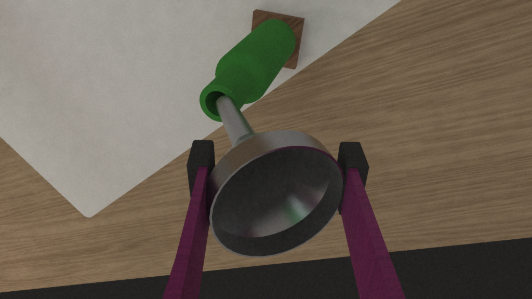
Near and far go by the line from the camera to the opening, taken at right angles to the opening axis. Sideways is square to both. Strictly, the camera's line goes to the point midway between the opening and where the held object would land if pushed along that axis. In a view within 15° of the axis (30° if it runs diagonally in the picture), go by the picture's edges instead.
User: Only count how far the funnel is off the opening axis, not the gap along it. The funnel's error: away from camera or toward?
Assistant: Toward the camera.
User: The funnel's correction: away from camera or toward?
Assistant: Away from the camera.
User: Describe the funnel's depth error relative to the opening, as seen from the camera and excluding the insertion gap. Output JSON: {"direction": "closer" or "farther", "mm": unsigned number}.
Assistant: {"direction": "closer", "mm": 4}
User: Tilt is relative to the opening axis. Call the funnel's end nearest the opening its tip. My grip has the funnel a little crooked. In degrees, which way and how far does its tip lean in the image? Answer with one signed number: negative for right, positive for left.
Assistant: 28°
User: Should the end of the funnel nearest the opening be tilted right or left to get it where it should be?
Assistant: right
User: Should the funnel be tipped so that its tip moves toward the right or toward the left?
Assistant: Its tip should move toward the right.
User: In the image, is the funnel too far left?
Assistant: No
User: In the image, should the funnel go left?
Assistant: Yes
